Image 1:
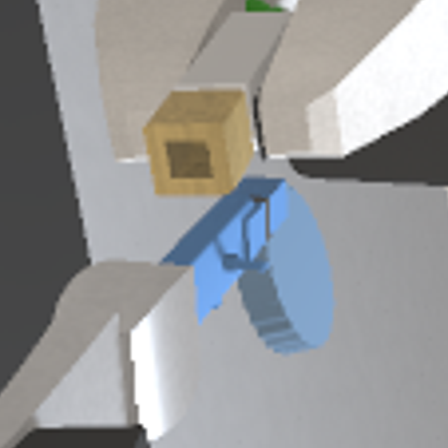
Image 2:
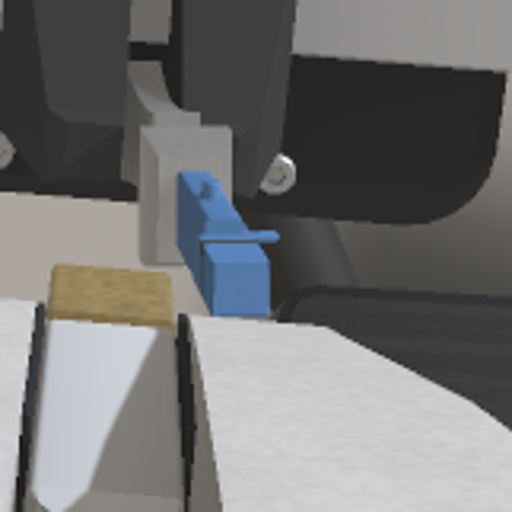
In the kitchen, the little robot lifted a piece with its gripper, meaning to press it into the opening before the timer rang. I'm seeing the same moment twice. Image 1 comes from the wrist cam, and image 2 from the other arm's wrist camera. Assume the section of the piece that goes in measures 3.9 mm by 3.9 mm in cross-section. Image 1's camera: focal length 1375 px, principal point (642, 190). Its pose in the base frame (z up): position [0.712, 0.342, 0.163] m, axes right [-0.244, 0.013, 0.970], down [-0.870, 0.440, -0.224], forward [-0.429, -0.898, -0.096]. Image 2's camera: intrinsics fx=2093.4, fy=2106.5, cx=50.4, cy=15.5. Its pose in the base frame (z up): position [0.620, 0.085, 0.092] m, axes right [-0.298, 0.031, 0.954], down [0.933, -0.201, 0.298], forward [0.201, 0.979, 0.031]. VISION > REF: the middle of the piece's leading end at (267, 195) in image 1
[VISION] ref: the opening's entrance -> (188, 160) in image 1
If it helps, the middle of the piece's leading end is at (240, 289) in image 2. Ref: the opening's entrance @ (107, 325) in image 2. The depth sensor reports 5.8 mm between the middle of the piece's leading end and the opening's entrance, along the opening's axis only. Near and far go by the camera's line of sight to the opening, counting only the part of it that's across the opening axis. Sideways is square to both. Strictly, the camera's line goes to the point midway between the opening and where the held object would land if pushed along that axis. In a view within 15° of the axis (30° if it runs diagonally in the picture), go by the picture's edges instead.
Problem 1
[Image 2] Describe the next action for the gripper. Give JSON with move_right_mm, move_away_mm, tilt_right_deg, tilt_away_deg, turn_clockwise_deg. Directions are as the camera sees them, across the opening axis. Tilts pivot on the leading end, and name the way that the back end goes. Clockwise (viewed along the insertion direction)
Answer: {"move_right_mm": -9.1, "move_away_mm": 0.0, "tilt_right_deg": 6, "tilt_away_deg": -4, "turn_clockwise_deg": -4}
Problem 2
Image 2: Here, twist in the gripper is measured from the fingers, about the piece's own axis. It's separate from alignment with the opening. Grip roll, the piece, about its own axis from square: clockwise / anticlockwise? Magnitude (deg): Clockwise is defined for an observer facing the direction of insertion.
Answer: Clockwise, 4 degrees
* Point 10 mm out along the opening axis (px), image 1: (159, 205)
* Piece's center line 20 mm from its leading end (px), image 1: (189, 281)
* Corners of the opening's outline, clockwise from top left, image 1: (164, 142), (206, 140), (212, 178), (171, 179)
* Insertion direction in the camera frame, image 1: [-0.02, -0.44, 0.90]
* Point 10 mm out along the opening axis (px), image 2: (109, 276)
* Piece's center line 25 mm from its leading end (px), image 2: (194, 212)
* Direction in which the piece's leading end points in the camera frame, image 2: [0.06, 0.12, -0.99]
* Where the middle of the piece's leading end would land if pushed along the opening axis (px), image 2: (245, 317)
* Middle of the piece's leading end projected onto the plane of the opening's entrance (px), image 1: (280, 170)
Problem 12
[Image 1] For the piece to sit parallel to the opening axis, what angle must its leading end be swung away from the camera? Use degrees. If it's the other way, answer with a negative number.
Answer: -1
